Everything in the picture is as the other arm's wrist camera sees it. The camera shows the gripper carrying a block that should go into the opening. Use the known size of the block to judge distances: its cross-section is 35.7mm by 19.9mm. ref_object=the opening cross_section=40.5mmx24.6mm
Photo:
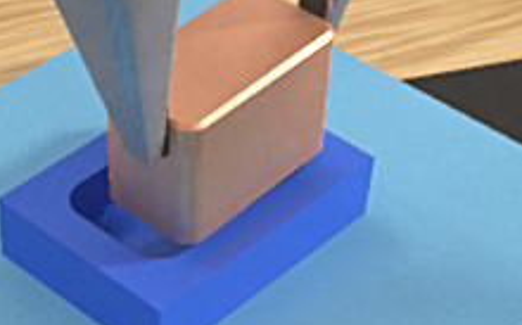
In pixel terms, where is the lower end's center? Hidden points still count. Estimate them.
(217, 171)

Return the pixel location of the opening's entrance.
(189, 177)

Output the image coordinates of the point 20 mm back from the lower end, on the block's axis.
(220, 76)

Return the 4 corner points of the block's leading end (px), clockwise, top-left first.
(107, 196), (243, 101), (324, 147), (188, 249)

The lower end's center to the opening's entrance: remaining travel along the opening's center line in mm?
2.9 mm

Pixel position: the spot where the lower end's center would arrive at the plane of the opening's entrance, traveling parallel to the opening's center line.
(216, 184)

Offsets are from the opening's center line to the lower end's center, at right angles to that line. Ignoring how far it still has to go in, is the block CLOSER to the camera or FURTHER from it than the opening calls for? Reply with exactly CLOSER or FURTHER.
CLOSER

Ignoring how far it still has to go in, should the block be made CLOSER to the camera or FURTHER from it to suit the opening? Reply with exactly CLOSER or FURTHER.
FURTHER

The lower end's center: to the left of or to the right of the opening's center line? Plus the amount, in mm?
Right, 4.8 mm

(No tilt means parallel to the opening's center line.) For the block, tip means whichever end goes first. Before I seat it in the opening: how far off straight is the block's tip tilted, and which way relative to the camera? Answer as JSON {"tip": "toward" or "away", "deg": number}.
{"tip": "away", "deg": 1.9}

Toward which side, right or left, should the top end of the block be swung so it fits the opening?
right

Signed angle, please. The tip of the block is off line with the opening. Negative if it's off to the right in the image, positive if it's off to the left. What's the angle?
-1.9°
